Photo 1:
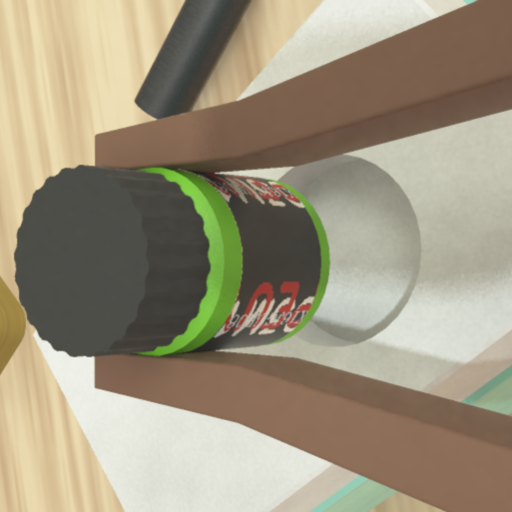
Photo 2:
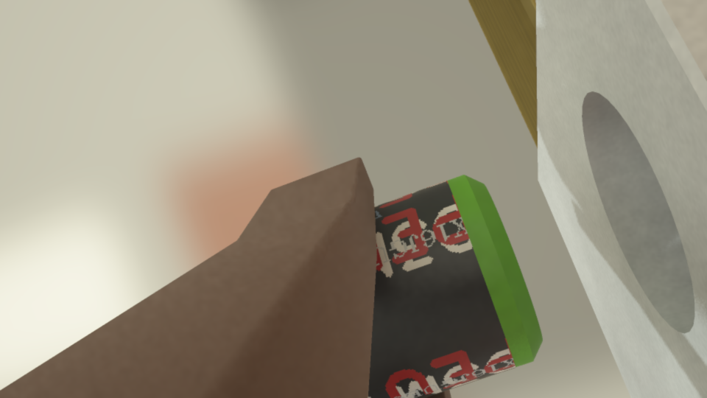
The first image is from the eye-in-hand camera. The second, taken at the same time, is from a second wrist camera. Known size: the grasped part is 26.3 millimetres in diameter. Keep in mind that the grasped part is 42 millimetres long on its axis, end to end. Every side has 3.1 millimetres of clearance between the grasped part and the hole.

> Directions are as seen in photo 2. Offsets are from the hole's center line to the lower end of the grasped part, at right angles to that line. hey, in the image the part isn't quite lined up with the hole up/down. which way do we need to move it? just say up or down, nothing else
up
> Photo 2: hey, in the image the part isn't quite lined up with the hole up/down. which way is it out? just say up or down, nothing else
down
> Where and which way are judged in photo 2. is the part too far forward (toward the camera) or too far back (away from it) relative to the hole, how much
too far back, 2.5 mm
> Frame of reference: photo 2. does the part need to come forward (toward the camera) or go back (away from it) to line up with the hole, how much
forward, 2.5 mm
